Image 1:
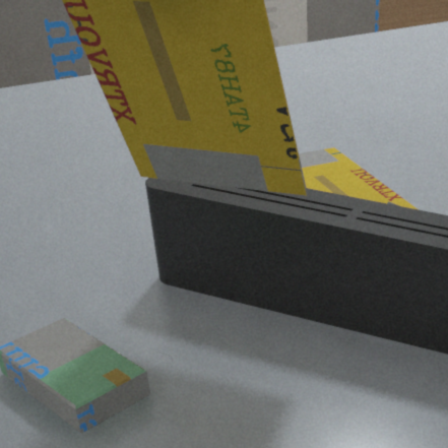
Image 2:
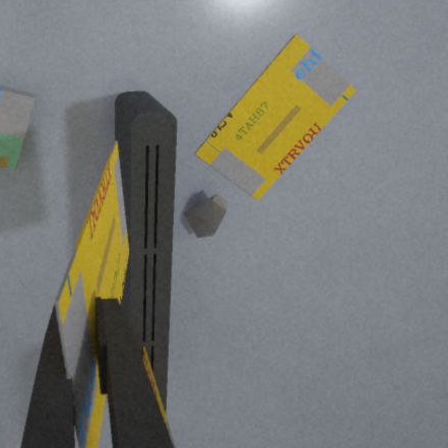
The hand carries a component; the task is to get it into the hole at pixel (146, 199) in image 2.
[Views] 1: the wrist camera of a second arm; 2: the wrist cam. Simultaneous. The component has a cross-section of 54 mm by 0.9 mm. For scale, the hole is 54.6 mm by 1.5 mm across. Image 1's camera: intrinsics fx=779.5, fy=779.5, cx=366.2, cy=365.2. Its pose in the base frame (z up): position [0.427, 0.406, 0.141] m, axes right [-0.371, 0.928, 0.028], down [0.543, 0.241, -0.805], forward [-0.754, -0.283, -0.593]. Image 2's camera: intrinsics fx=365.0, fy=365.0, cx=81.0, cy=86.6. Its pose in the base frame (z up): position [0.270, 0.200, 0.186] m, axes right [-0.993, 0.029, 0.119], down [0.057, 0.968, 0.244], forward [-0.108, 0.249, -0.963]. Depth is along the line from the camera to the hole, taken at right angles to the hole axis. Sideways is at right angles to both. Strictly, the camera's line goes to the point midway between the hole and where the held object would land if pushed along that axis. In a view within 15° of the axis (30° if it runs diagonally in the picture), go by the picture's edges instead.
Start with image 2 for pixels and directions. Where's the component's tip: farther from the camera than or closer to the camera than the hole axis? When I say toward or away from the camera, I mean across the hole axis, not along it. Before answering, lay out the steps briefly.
Image 2: tip at [122, 198], hole at [146, 199]
Image 1: tip at [222, 185], hole at [267, 199]
Let g be the gap along the axis, d the offset away from image 2's camera, and s the offset to the right in image 2
s ≈ -9.7 mm
In image 2 it looks -5.2 mm out along the axis: 0.58 g + 0.82 d + 0.04 s = -5.2
In image 1 it looks 4.6 mm out along the axis: 0.91 g - 0.04 d + 0.41 s = 4.6
Solving: g = 8.9 mm, d = -12.2 mm
Answer: closer
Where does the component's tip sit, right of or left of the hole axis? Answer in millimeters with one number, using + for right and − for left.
-9.7
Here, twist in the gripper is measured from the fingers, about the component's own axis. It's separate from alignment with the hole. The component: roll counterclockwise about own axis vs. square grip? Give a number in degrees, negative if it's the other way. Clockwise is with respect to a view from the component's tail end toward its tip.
6
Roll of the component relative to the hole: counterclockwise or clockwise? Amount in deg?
counterclockwise, 6°
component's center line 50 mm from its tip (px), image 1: [169, 31]
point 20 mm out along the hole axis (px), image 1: [263, 138]
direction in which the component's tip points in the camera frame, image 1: [0.11, 0.57, 0.81]
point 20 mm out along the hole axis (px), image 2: [160, 224]
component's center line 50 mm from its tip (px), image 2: [102, 283]
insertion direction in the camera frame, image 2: [-0.12, -0.24, 0.96]
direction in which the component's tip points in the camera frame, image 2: [0.23, -0.24, 0.94]
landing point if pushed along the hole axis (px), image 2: [118, 187]
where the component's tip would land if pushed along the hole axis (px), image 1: [224, 212]
